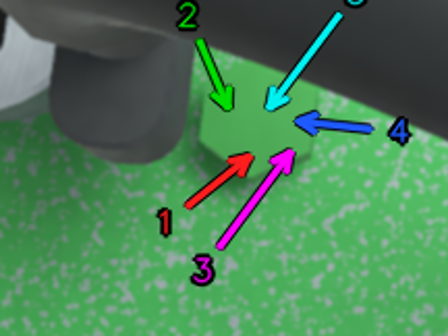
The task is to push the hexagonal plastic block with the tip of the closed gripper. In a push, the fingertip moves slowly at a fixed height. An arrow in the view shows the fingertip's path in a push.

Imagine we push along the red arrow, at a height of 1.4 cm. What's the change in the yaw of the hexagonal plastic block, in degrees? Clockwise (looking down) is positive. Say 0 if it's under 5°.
-23
